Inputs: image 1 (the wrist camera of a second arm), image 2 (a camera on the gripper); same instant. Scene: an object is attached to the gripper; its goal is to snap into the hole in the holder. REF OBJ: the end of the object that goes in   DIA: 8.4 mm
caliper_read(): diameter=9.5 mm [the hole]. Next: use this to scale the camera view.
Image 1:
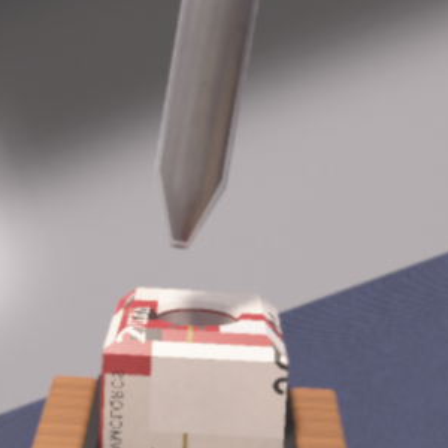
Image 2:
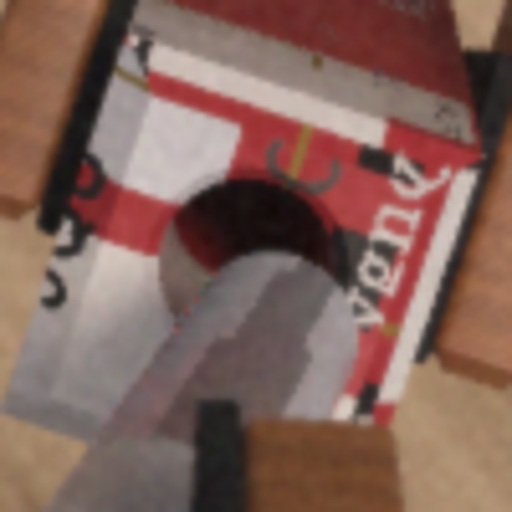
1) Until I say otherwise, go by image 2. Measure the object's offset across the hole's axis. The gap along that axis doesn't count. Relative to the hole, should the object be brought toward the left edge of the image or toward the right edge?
It should be brought toward the left edge.
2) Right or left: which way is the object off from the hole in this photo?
It's off to the right.
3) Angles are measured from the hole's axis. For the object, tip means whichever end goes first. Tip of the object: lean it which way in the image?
Left
